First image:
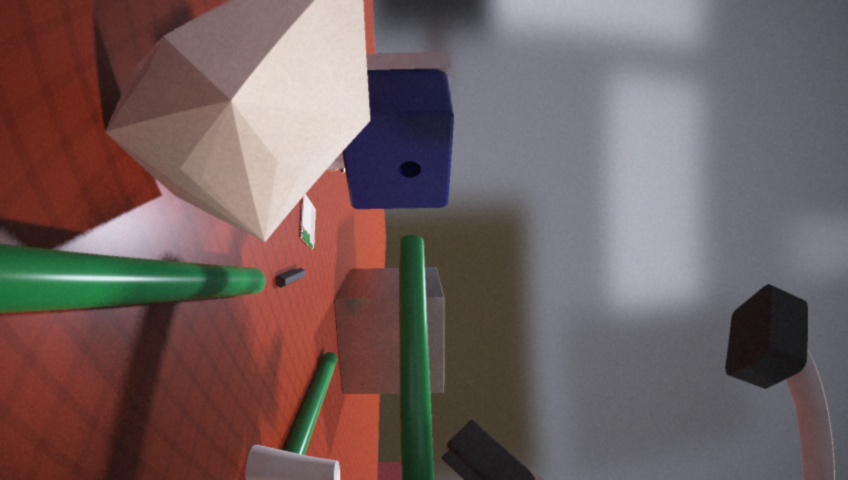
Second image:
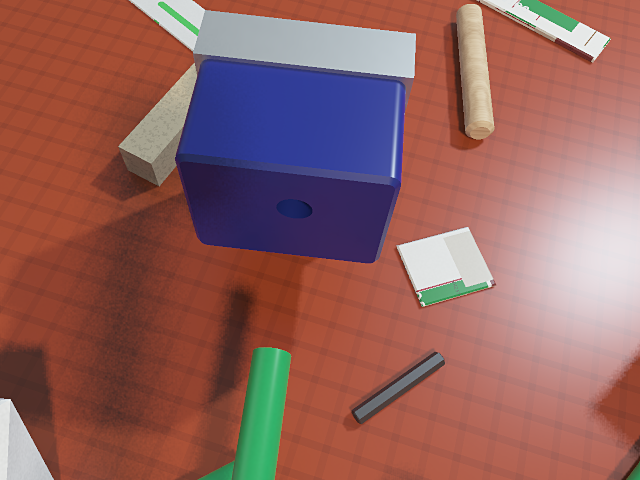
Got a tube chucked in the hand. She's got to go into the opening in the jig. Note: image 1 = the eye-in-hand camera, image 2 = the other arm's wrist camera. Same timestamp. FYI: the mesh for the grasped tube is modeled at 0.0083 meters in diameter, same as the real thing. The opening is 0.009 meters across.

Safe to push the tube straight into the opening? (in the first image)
Yes. It's lined up and straight, so guide it straight in.
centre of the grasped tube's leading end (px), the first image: (411, 242)
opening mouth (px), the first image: (410, 169)
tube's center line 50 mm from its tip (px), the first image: (414, 384)
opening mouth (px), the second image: (294, 209)
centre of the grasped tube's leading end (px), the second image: (272, 353)
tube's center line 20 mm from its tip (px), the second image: (257, 450)
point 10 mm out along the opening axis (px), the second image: (289, 245)
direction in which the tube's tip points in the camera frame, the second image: [0.11, -0.88, 0.47]
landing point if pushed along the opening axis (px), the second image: (293, 209)
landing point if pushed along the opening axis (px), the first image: (409, 169)
